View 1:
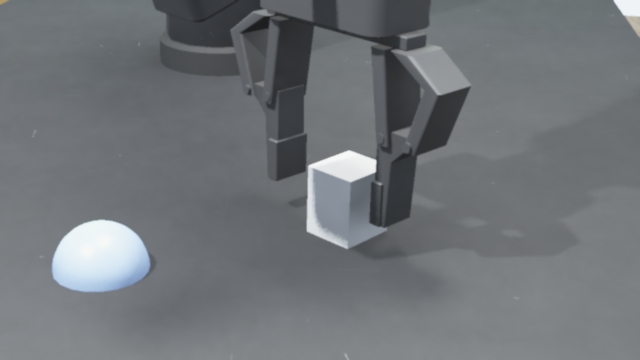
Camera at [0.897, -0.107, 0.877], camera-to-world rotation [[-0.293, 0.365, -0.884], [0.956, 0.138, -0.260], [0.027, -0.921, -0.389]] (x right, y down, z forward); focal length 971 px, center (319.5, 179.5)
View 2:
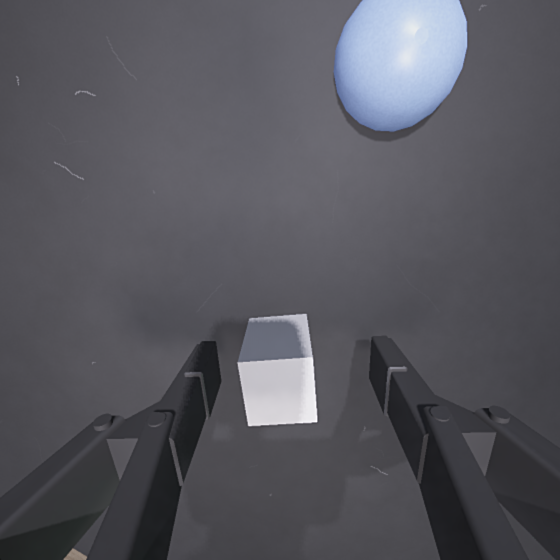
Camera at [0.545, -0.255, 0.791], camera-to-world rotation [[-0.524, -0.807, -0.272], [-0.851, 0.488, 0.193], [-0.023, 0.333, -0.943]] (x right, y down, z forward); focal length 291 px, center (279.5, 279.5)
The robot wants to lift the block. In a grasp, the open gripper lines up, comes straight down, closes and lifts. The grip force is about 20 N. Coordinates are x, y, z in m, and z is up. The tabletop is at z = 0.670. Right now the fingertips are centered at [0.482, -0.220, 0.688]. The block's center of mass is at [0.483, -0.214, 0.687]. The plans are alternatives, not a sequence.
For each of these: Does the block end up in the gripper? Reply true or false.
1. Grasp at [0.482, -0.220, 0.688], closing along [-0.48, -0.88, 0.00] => true
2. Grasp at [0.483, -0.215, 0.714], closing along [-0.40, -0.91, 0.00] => false
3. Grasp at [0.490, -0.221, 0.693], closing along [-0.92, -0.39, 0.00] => true
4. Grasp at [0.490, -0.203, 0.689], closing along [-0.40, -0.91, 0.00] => true
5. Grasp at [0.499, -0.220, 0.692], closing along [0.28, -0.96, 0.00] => false
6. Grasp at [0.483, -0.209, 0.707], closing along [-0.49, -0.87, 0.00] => false
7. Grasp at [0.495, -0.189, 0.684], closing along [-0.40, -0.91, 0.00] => false
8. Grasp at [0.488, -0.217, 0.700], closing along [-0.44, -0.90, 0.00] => true
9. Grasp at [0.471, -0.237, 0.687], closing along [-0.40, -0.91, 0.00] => false
